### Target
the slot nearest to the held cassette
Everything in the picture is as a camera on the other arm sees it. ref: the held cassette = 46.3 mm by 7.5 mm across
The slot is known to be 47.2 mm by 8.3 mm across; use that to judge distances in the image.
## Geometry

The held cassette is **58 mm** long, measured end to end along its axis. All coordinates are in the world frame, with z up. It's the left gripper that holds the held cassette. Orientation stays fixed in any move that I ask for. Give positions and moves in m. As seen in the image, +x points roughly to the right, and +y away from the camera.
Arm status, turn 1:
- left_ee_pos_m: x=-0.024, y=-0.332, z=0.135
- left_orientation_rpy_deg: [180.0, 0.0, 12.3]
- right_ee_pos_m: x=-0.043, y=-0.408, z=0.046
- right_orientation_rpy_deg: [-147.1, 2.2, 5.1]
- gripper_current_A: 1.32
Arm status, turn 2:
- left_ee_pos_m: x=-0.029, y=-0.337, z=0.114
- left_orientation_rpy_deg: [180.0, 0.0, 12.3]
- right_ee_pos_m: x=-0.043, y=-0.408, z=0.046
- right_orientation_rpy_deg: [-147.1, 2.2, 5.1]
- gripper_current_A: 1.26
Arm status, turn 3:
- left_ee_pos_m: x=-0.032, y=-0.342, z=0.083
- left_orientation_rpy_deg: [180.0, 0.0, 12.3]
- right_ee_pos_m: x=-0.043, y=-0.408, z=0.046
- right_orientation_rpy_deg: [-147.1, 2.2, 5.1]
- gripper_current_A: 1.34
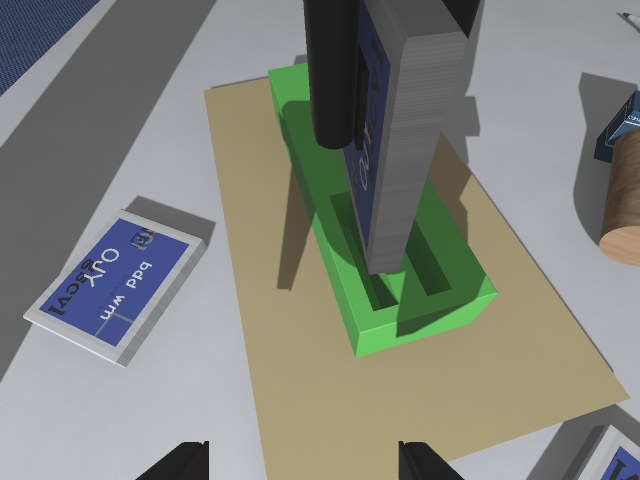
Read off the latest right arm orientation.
[-147.1, 2.2, 5.1]
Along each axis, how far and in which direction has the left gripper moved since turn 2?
x=-0.003, y=-0.005, z=-0.031
